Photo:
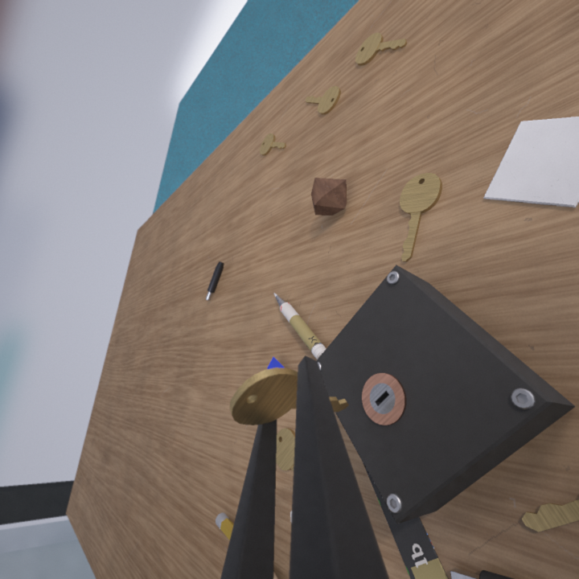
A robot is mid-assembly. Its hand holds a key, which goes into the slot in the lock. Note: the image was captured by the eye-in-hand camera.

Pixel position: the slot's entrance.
(382, 398)
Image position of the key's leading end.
(346, 404)
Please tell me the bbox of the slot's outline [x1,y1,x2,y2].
[374, 390, 389, 406]
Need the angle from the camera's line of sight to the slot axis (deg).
34°
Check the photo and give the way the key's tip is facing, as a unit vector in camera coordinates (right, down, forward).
[0.73, 0.28, 0.62]
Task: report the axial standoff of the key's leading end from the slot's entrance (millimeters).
16.3 mm
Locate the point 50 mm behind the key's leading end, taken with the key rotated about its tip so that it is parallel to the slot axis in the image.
(253, 398)
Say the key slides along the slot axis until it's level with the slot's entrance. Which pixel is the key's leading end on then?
(368, 406)
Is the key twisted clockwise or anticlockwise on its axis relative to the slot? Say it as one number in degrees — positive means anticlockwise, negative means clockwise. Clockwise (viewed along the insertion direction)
+2
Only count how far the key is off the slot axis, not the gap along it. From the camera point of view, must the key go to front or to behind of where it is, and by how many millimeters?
To front, 7.5 mm
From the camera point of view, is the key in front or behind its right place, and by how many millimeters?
Behind, 7.5 mm
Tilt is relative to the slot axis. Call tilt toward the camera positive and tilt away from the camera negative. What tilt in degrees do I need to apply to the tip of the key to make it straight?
+2°
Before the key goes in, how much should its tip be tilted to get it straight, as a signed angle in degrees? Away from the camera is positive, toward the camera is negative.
-2°
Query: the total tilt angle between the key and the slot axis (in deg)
2°
